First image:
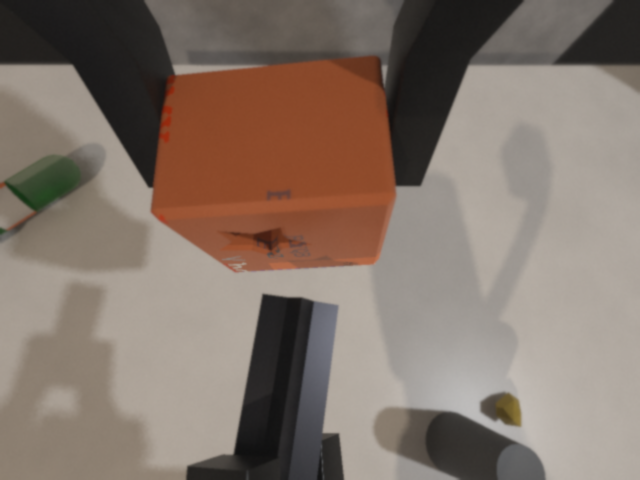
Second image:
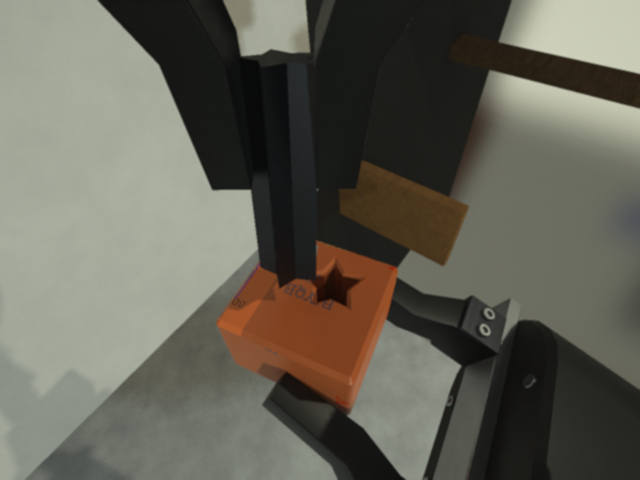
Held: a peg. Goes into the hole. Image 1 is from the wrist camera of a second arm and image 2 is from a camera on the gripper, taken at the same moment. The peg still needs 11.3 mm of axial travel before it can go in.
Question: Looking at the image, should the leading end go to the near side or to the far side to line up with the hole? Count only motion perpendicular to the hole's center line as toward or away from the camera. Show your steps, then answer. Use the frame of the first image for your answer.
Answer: The first image: leading end at [300, 300], hole at [261, 242]
The second image: leading end at [291, 267], hole at [332, 283]
Let g be the gap along the axis, d the offset away from the first image's camera, and s the offset to the right in the first image
s ≈ 8.6 mm
In the first image it looks 13.3 mm out along the axis: 0.95 g + 0.3 d - 0.02 s = 13.3
In the second image it looks -12.3 mm across the axis (right is positive): -0.83 d - 0.56 s = -12.3
Solving: g = 11.3 mm, d = 9.0 mm
Answer: Near side
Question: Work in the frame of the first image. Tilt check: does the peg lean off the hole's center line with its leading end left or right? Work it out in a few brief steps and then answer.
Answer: Leading end at [300, 300]
30 mm back along its center line: [278, 440]
If it were straight, that would be at [303, 444]
The difference has a component of 24.3 px left
At about 4.77 px/mm, that's 24.3 / 4.77 = 5.1 mm
Its rear end leans asin(5.1 / 30) = 10° that way, so its leading end points right
Answer: Right
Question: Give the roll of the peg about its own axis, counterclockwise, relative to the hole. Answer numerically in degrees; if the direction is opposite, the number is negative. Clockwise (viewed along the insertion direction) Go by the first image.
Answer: +25
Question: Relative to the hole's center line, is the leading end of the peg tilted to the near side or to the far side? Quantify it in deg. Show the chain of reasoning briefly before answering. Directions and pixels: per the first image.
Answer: If it were straight, the peg would be seen about 82° from end-on
It's seen about 86° from end-on
Its rear end leans 86 - 82 = 4° to the far side, so its leading end points to the near side
Answer: Near side, 4 degrees
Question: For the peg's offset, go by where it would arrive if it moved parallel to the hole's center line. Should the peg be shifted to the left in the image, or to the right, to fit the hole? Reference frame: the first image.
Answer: It should be shifted to the left.
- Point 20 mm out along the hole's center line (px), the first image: [260, 338]
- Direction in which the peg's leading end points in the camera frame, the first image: [0.14, -0.96, 0.24]
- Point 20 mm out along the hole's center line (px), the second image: [332, 243]
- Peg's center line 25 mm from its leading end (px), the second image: [287, 194]
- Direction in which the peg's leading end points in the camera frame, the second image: [-0.01, 0.79, 0.61]
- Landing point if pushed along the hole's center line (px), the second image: [294, 288]
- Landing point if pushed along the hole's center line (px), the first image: [299, 253]
